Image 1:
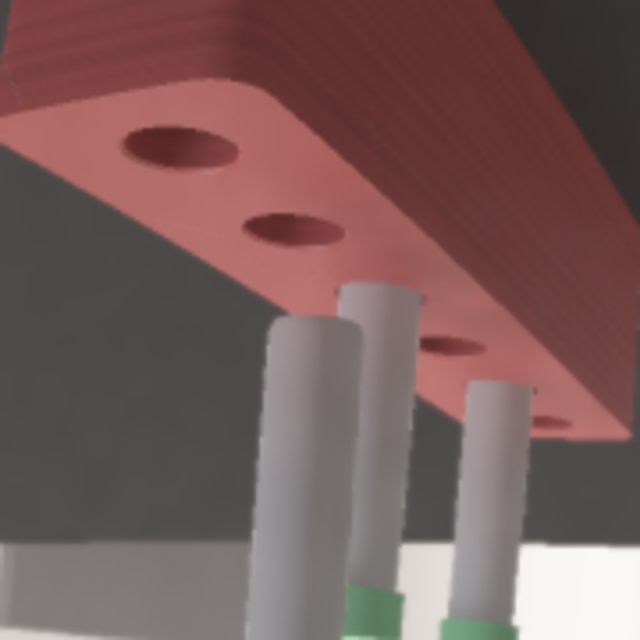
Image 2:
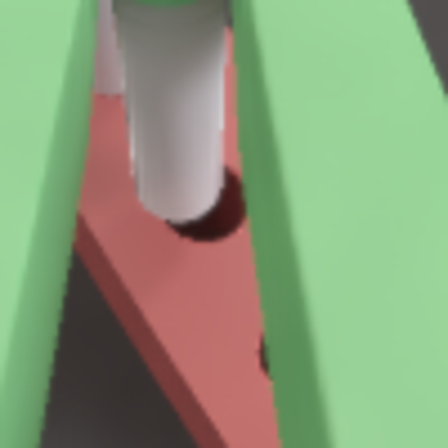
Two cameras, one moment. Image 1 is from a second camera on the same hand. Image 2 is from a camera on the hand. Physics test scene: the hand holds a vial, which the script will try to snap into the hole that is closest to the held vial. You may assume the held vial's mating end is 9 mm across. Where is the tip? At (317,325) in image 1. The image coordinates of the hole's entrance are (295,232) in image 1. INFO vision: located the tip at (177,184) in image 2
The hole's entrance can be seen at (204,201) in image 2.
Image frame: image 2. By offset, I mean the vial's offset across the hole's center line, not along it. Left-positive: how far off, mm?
3 mm
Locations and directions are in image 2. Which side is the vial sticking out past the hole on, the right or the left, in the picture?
left
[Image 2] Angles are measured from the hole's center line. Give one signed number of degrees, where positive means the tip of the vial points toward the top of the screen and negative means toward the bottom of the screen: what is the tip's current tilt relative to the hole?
-2
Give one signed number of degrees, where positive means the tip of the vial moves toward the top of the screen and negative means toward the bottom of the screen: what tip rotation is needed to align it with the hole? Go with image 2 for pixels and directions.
2
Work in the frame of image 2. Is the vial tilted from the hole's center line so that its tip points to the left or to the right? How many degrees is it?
Right, 1°
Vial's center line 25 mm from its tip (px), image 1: (298,588)
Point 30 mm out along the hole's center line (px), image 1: (264,540)
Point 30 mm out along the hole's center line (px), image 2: (212,123)
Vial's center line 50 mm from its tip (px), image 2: (169,4)
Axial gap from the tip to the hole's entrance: 9 mm
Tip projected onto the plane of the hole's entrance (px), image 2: (176,205)
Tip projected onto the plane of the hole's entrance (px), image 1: (326,234)
